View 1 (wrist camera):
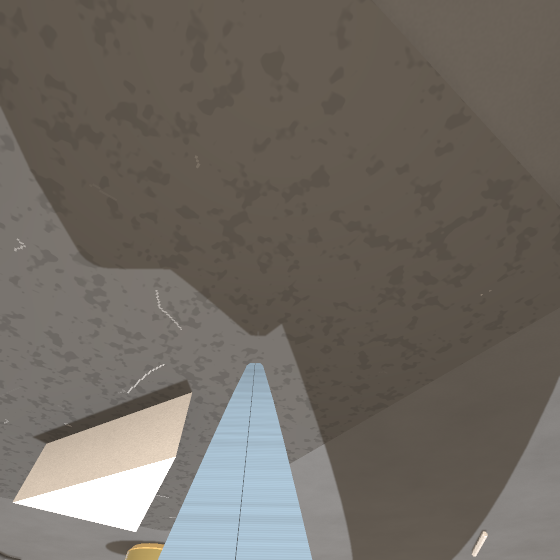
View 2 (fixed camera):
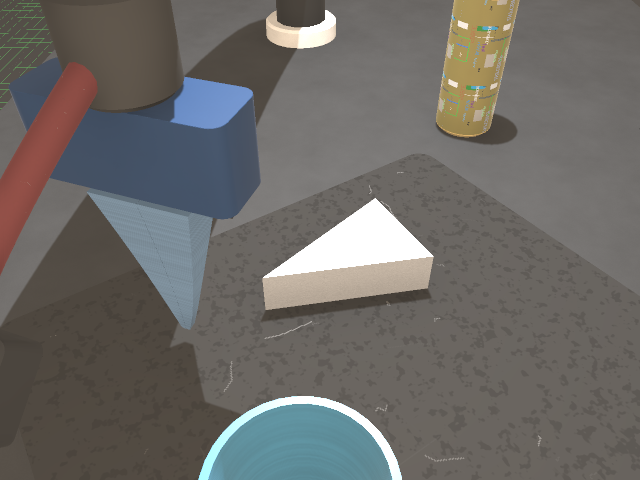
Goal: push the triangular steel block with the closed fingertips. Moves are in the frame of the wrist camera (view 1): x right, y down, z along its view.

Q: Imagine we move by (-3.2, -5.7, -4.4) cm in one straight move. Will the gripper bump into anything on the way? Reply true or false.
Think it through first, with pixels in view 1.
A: Path of the gripper's tip: (255, 366) to (118, 188)
Height above the table: 1.3 cm to 1.3 cm
Nothing is in the way.
Answer: false

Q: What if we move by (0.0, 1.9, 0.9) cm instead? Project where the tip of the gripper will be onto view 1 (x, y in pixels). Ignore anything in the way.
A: (257, 406)
